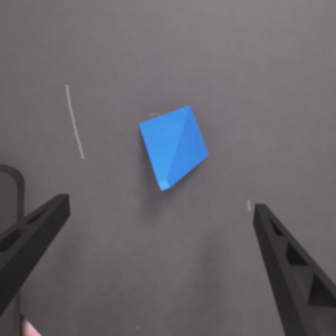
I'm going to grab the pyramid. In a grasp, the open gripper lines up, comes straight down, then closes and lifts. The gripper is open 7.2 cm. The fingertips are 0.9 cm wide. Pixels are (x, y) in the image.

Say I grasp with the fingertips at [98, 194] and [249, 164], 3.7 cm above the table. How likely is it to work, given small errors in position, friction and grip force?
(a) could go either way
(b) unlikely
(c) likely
a
